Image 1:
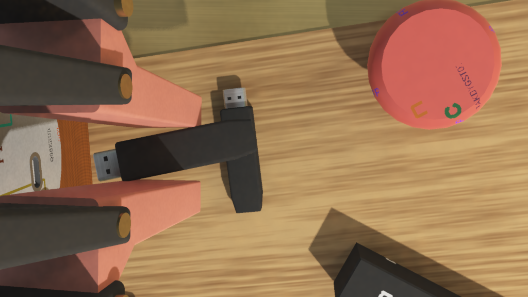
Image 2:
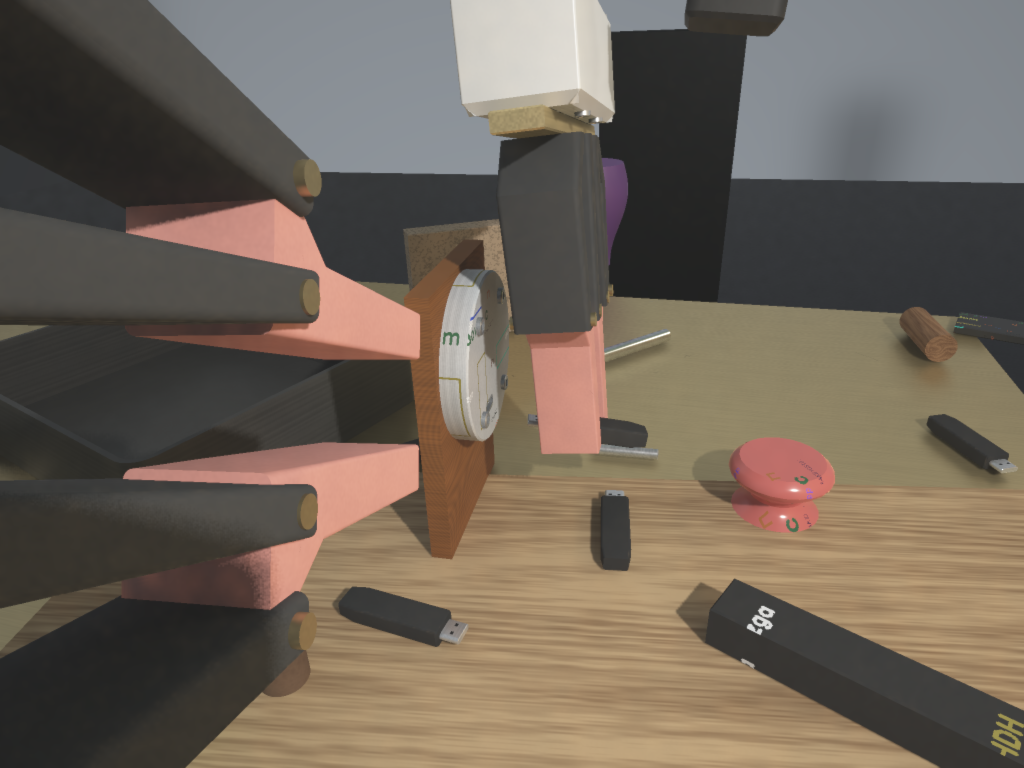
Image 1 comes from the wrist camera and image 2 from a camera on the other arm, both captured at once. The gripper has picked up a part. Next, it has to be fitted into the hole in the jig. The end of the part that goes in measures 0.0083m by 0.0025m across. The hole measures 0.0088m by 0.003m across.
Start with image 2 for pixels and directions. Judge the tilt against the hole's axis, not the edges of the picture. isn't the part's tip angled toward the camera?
yes
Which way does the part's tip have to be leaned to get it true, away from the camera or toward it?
Away
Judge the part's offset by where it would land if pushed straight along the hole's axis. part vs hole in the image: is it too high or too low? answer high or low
low
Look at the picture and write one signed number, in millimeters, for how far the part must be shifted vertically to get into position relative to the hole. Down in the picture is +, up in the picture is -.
-5 mm
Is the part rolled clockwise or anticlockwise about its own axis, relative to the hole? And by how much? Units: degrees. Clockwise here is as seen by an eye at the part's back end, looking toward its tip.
Clockwise, 9°
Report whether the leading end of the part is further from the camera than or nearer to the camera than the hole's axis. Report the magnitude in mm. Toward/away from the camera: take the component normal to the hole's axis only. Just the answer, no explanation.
Further, 3 mm
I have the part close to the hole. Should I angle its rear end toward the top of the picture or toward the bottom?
Top
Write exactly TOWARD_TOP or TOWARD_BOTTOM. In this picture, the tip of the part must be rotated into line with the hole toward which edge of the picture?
TOWARD_BOTTOM
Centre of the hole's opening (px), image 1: (36, 172)
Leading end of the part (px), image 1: (96, 167)
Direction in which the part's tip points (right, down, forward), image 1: [-0.98, 0.20, -0.04]
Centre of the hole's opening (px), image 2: (489, 404)
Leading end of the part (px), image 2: (527, 419)
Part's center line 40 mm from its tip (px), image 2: (631, 434)
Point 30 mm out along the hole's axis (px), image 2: (567, 410)
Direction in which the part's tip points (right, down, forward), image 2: [-0.99, -0.14, -0.03]
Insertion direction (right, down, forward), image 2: [-0.98, -0.07, 0.20]
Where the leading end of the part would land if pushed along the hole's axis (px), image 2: (490, 416)
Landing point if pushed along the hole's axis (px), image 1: (47, 167)
